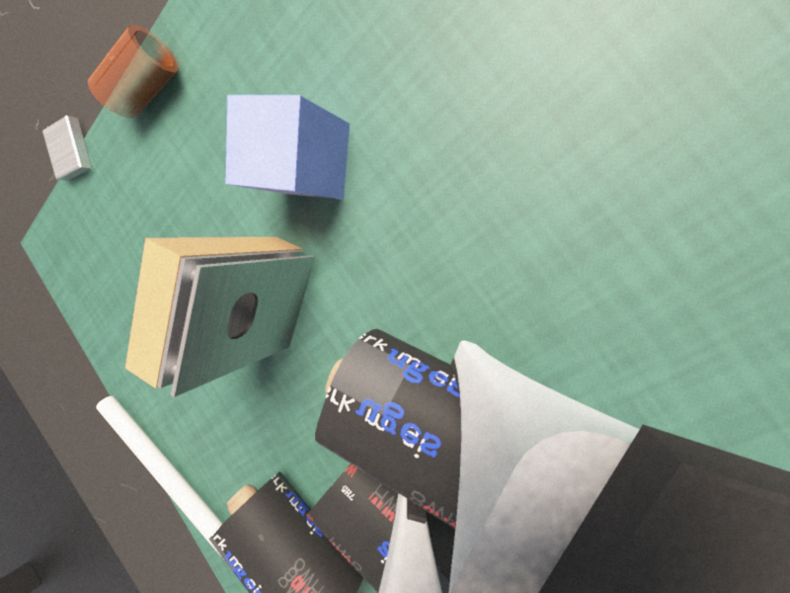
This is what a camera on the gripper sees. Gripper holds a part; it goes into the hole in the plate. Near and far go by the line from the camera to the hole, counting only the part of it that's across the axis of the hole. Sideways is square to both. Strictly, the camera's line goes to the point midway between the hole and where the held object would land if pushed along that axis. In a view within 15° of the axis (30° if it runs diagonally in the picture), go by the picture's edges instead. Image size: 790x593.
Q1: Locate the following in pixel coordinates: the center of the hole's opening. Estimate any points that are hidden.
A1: [243, 316]
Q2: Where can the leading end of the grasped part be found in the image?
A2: [334, 376]
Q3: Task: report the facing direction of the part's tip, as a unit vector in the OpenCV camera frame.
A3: [-0.87, -0.40, 0.28]
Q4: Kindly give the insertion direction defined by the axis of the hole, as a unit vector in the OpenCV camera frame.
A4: [-0.87, -0.40, 0.28]
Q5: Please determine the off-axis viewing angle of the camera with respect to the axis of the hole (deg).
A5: 56 degrees
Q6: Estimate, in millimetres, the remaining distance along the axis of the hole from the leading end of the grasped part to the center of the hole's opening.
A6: 41.0 mm
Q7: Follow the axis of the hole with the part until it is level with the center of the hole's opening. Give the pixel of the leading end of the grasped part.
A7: [241, 324]
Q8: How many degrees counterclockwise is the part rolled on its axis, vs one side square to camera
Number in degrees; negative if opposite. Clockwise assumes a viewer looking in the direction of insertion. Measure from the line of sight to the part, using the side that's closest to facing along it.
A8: 32
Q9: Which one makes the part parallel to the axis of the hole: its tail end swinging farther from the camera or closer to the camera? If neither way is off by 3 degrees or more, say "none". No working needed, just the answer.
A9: none
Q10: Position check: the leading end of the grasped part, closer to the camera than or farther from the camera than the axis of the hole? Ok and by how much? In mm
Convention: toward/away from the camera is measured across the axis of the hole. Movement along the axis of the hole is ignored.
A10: Farther, 1.8 mm
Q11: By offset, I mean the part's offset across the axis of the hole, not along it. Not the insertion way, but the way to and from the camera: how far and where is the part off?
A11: 1.8 mm too far from the camera
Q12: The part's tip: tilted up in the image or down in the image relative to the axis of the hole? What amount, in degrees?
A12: 0 degrees
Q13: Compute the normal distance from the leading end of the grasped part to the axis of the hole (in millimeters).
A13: 3.4 mm
